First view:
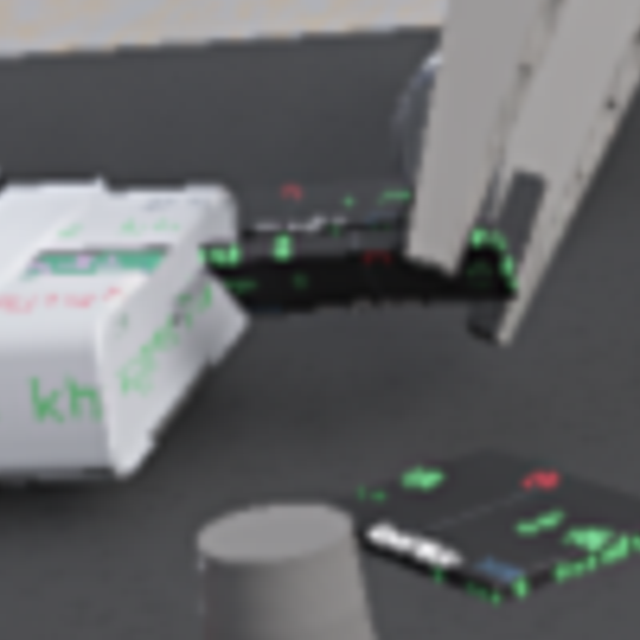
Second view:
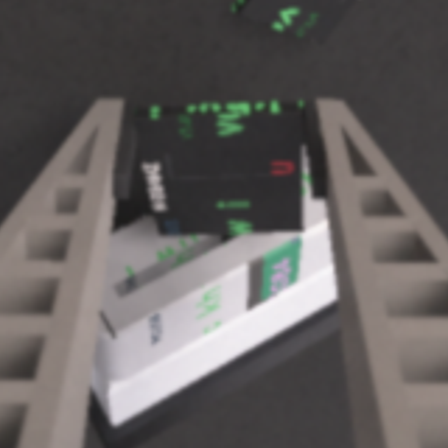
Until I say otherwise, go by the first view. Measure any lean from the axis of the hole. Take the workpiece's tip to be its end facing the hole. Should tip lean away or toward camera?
away

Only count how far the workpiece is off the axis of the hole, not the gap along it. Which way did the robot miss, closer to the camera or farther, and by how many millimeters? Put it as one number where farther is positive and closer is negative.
-9 mm
